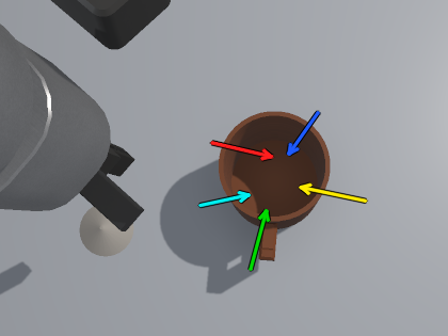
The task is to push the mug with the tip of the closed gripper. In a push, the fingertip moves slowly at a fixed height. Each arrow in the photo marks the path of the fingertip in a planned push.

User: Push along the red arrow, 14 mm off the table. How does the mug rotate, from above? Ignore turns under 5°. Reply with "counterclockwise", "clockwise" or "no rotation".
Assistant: clockwise
